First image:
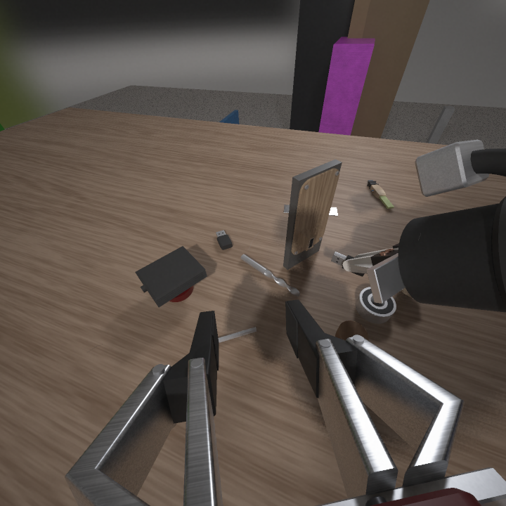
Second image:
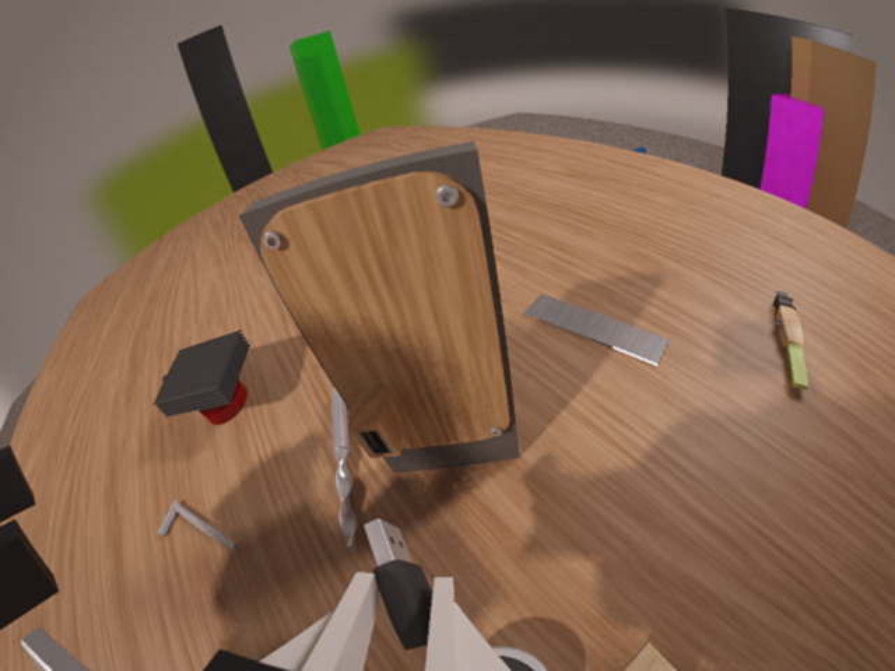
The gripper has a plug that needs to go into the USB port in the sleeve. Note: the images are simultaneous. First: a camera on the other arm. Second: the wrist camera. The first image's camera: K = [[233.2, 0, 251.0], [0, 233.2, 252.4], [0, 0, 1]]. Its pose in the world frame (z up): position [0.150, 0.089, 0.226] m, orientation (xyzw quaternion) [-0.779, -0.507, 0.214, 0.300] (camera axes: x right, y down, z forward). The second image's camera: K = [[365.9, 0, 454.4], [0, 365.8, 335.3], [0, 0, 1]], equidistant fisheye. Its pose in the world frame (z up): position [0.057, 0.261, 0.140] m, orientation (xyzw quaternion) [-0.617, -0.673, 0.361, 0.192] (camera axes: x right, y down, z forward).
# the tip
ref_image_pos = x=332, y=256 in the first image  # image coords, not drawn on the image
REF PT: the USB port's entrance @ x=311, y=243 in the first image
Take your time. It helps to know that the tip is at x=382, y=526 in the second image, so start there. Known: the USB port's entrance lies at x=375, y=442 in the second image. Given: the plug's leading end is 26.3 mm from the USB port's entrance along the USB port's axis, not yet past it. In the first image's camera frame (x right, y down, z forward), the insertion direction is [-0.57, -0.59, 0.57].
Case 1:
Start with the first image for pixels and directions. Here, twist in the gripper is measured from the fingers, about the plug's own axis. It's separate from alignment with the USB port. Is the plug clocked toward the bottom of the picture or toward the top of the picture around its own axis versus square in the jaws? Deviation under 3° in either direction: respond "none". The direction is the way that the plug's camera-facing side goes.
Down
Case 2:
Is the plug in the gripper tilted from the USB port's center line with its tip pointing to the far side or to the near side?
Near side
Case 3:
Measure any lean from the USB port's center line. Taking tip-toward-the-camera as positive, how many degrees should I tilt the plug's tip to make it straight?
-16.1 degrees
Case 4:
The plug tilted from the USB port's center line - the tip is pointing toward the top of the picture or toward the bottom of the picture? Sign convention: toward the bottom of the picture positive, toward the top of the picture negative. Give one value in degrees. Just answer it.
+14.2
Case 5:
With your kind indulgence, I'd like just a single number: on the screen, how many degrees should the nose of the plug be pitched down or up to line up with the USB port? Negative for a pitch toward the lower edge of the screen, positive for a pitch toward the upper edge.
+14.2°
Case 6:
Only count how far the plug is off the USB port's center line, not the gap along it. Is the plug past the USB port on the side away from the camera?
Yes
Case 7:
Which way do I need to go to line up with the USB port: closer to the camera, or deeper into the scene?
Closer to the camera.
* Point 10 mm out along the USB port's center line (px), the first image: x=318, y=248
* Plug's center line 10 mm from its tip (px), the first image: x=342, y=260
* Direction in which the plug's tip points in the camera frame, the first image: [-0.83, -0.42, 0.37]
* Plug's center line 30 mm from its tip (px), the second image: x=424, y=633
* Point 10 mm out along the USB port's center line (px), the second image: x=372, y=472
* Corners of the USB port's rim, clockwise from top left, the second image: x=359, y=432, x=376, y=430, x=390, y=452, x=374, y=453
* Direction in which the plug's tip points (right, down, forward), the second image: [-0.40, -0.60, 0.70]
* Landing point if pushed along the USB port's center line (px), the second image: x=388, y=441
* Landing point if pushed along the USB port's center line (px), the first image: x=313, y=241
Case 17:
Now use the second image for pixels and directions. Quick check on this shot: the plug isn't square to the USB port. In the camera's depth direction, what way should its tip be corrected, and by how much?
Toward the camera, 6.1°
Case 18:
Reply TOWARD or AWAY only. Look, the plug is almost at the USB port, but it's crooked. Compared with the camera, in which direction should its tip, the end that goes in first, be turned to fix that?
TOWARD
